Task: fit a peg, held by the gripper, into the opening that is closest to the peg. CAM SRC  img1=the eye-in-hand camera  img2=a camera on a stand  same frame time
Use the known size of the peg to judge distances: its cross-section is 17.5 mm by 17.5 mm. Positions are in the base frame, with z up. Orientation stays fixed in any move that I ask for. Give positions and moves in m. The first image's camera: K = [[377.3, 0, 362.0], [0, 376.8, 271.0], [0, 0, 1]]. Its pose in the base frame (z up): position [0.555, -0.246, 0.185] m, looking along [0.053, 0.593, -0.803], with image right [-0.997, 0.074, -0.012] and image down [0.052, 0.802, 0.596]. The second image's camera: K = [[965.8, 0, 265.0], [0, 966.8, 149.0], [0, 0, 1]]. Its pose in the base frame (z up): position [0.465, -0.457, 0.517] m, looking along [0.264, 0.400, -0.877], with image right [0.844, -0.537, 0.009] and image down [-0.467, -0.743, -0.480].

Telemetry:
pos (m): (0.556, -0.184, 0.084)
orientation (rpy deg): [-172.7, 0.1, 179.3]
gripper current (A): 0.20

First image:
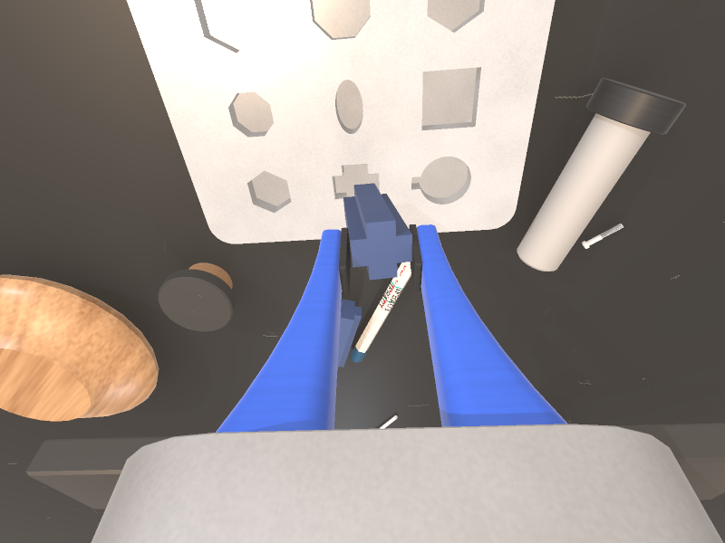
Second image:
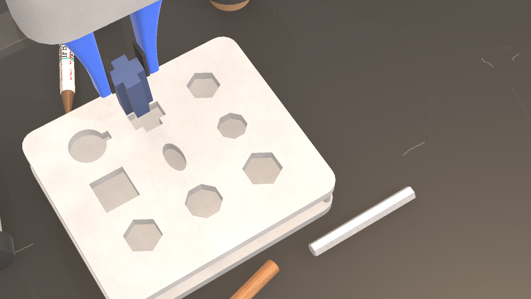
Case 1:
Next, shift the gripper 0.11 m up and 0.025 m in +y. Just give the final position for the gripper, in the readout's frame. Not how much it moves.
(0.556, -0.159, 0.194)
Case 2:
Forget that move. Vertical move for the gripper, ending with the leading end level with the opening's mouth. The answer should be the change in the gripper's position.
(0.000, 0.000, -0.017)
